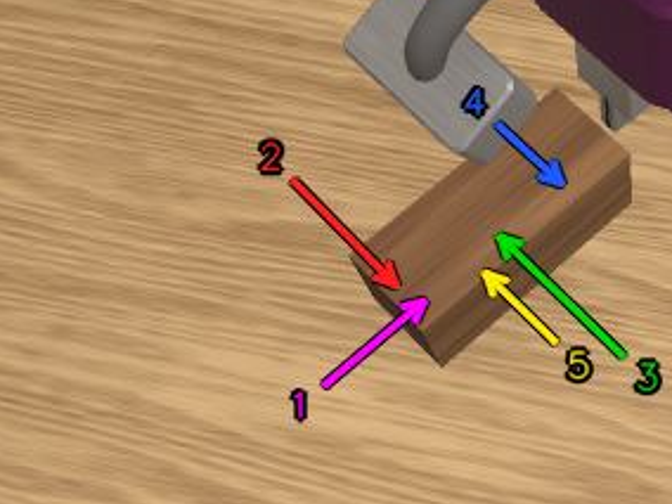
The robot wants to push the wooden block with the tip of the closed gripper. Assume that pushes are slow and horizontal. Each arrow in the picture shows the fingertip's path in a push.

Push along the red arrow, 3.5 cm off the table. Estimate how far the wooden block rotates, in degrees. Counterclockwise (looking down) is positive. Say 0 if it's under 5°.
20
